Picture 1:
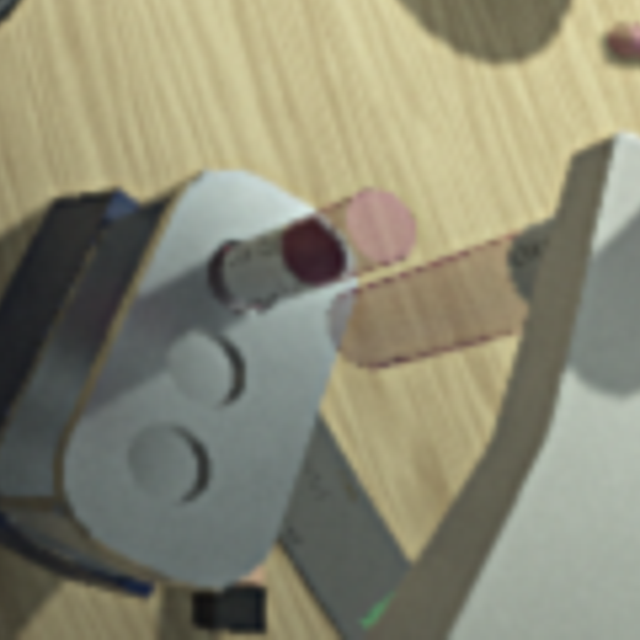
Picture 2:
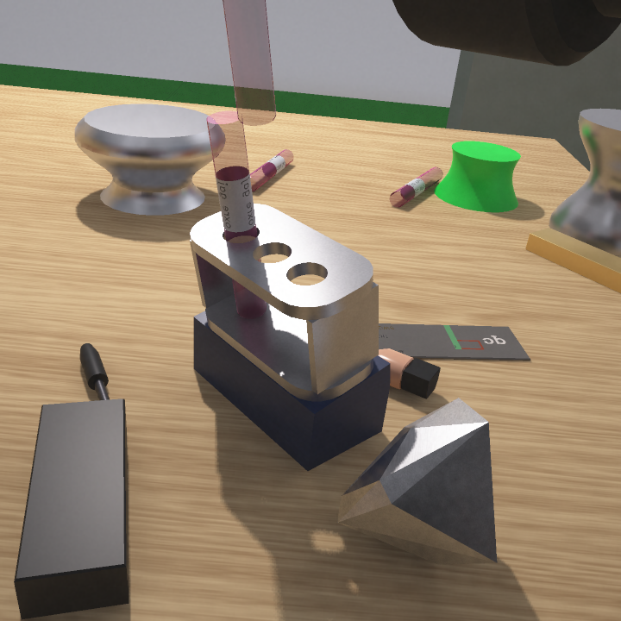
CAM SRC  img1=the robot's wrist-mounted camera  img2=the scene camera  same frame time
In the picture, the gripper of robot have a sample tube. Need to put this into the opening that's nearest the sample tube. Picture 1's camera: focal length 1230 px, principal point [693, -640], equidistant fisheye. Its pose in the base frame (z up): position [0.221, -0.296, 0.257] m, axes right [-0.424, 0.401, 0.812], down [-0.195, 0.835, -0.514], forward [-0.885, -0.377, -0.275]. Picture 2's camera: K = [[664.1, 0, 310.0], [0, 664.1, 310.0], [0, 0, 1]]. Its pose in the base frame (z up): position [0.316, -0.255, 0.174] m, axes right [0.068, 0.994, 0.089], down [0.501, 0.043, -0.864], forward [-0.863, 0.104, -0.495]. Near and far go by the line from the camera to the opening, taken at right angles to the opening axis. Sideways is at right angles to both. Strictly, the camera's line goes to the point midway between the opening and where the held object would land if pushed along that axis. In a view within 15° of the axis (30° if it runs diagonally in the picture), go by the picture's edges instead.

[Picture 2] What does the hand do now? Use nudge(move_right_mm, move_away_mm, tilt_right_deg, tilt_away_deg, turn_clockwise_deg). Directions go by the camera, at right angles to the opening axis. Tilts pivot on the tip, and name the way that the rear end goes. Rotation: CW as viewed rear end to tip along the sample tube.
nudge(-0.1, 0.1, 0, 0, 0)
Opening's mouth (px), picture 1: [207, 368]
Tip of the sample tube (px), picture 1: [362, 330]
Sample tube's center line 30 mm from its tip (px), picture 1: [492, 290]
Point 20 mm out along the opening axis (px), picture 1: [262, 355]
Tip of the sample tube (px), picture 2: [257, 119]
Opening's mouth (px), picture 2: [272, 252]
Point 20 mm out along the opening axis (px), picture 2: [266, 203]
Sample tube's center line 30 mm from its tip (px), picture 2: [246, 18]
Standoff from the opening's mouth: 50 mm
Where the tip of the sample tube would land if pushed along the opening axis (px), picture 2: [272, 252]
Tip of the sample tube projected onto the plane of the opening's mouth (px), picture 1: [207, 368]
